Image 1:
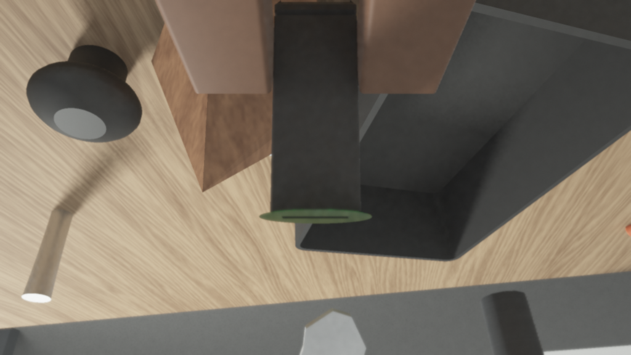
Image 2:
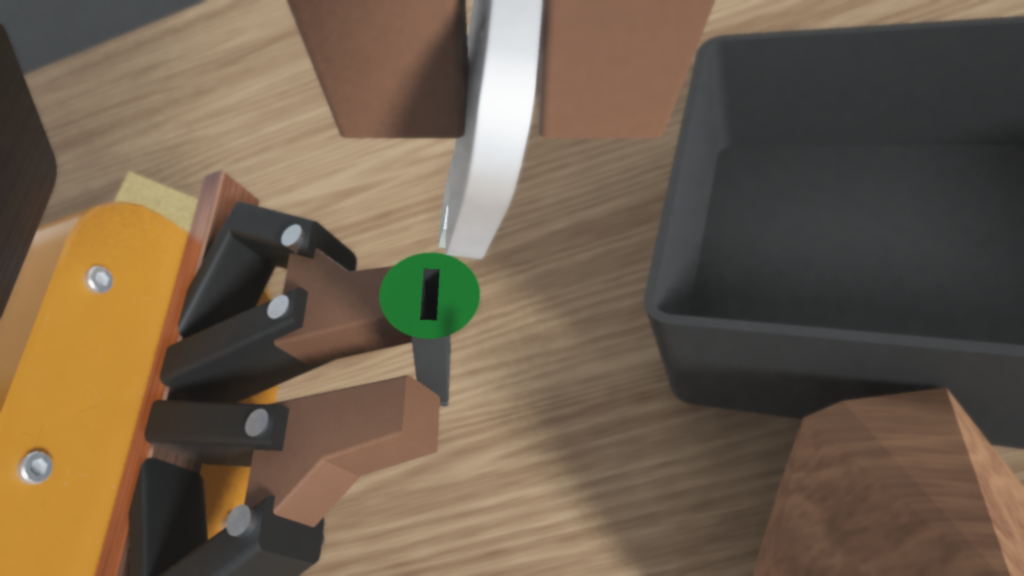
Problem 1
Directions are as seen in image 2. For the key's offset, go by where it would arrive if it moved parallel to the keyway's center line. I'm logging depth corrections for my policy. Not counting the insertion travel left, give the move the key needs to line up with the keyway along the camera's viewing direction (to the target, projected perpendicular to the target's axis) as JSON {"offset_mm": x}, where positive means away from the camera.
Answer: {"offset_mm": -3.0}

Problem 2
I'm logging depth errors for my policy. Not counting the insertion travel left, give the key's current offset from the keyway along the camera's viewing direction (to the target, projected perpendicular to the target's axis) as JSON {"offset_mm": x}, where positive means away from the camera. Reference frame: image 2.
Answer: {"offset_mm": 3.0}

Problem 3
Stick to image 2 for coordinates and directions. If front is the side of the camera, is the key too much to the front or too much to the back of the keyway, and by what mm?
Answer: Too much to the back, 3.0 mm.

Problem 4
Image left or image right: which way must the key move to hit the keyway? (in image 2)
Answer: Image left

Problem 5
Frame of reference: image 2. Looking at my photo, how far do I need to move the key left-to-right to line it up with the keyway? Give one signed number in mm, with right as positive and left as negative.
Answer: -2.7 mm

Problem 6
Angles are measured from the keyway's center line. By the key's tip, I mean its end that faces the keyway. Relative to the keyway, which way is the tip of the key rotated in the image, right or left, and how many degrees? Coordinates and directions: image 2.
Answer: Left, 5 degrees

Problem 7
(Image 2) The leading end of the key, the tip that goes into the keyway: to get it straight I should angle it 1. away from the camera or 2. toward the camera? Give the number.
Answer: 2

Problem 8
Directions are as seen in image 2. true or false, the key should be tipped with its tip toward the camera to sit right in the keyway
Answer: true

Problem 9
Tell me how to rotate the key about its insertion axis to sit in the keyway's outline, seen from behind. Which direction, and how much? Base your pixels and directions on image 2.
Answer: Counterclockwise, 3 degrees

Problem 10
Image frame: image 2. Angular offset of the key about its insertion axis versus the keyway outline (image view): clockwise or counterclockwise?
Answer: clockwise

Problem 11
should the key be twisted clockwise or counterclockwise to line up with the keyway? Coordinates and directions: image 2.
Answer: counterclockwise

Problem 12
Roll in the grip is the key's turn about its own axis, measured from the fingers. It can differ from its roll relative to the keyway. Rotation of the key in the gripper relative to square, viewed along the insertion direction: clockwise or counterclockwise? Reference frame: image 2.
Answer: Clockwise

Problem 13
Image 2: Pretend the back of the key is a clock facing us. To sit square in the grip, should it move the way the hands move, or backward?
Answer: It should move backward, 5°.
